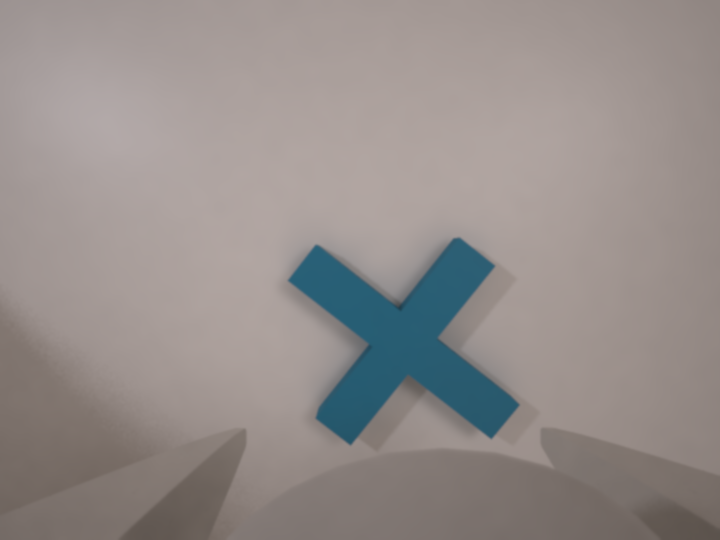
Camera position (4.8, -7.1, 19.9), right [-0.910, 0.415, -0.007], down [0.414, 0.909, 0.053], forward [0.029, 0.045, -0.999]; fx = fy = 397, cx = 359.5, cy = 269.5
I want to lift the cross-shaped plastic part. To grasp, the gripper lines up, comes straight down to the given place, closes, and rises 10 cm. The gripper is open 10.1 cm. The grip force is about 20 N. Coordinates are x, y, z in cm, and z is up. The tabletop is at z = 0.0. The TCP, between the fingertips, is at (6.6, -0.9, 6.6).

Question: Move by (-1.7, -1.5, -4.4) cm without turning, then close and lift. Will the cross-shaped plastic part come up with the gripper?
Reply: No
